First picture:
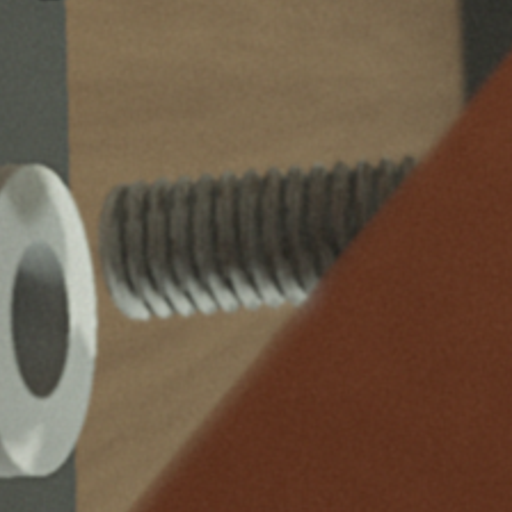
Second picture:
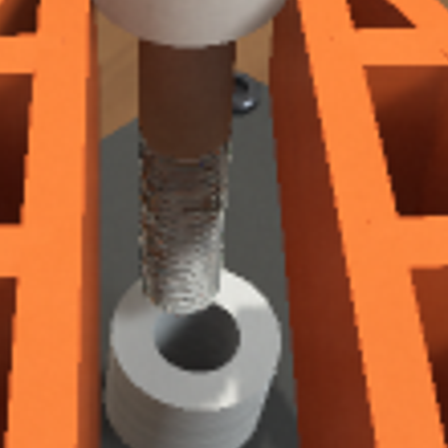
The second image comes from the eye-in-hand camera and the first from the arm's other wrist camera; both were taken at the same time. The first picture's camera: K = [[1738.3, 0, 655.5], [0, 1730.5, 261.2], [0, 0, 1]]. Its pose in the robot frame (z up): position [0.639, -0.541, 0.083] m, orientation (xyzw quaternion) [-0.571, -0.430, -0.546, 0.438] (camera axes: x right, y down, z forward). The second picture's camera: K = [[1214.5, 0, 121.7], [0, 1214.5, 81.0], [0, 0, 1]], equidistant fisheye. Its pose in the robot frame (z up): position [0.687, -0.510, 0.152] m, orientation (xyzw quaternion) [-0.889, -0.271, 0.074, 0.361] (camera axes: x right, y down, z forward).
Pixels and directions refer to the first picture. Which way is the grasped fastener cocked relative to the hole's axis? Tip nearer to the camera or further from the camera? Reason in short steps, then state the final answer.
Tip at (124, 250)
10 mm back along its center line: (298, 235)
If it were straight, that would be at (302, 245)
The difference has a component of 2.7 px nearer to the camera
At about 4.06 px/mm, that's 2.7 / 4.06 = 0.7 mm
Its rear end leans asin(0.7 / 10) = 4° that way, so its tip points further from the camera
Answer: Further
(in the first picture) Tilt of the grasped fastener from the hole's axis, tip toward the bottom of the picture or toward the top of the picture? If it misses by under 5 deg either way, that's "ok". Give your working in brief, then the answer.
Tip at (124, 250)
10 mm back along its center line: (298, 235)
If it were straight, that would be at (302, 245)
The difference has a component of 10.1 px toward the top of the picture
At about 17.84 px/mm, that's 10.1 / 17.84 = 0.6 mm
Its rear end leans asin(0.6 / 10) = 3° that way, so its tip points toward the bottom of the picture
Answer: ok
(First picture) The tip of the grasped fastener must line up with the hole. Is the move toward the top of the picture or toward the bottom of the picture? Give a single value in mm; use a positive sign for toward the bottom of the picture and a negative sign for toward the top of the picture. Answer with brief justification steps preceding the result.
Tip at (124, 250), hole at (41, 319)
Gap along the axis ≈ 4.6 mm
Pushed straight in, it lands at (44, 253)
Its miss has a component of 66.0 px toward the top of the picture
Scale that way ≈ 17.79 px/mm
Offset = 66.0 / 17.79 = 3.7 mm
Answer: 3.7
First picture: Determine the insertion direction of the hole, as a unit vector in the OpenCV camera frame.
[-1.00, 0.03, 0.02]
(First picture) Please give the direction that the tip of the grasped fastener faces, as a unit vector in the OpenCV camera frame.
[-0.99, 0.09, 0.09]
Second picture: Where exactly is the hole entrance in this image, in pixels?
(196, 334)
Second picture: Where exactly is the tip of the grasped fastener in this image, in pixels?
(180, 283)
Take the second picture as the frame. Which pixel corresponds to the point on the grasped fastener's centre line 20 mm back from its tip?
(184, 157)
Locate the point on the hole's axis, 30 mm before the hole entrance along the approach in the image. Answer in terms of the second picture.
(237, 145)
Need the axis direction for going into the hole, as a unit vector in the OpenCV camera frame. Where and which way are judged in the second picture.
[-0.06, 0.68, 0.73]
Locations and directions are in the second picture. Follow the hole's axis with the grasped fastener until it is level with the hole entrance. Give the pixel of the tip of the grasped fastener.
(176, 308)
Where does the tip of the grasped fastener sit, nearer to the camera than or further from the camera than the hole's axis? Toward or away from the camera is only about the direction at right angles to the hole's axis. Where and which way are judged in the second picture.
Further
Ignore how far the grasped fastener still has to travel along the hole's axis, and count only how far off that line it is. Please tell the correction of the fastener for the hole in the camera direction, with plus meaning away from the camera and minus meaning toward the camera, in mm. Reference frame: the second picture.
-2.7 mm
